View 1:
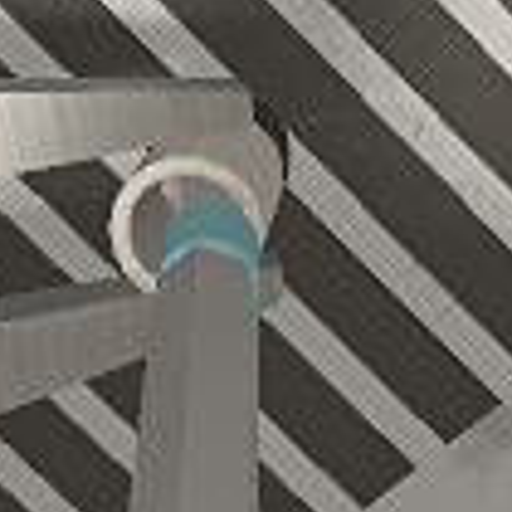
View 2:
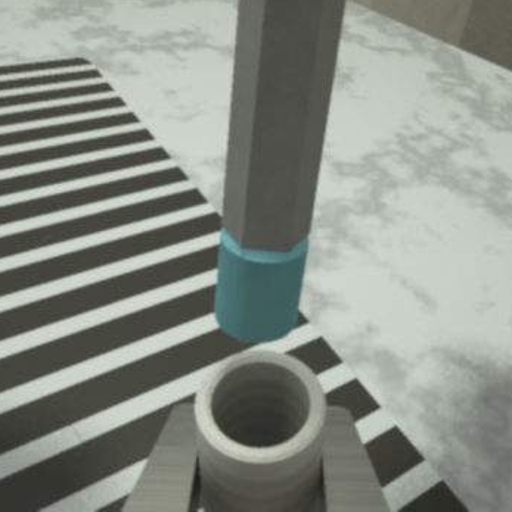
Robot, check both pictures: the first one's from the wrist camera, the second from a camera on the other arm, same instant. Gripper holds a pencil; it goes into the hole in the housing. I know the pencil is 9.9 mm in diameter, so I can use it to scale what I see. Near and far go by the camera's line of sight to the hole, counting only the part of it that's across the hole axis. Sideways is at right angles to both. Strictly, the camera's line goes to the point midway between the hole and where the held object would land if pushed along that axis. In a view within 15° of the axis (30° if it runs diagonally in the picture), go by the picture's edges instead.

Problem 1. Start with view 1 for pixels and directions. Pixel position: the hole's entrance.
(185, 233)
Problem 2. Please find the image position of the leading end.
(209, 245)
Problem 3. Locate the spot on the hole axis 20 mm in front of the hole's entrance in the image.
(156, 290)
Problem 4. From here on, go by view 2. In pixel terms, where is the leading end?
(255, 320)
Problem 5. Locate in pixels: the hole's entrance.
(260, 398)
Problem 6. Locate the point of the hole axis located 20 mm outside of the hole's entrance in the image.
(261, 276)
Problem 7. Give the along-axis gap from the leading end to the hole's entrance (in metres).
0.0094 m
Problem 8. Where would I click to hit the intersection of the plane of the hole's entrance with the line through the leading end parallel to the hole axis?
(255, 372)
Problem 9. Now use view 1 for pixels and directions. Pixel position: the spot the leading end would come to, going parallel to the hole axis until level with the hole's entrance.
(220, 220)
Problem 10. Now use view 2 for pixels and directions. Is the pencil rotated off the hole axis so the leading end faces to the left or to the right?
Left
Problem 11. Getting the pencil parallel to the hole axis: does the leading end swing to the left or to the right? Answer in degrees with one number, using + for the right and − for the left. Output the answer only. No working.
+5
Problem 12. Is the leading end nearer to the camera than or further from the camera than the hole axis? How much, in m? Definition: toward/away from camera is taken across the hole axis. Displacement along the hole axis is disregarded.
Further, 0.0040 m
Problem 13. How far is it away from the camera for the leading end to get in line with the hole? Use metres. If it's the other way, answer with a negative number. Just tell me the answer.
-0.0040
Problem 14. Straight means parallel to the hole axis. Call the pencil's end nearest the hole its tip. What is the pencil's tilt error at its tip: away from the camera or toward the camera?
The tip is off by 5° toward the camera.
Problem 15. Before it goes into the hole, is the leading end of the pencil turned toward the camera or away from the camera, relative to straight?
toward
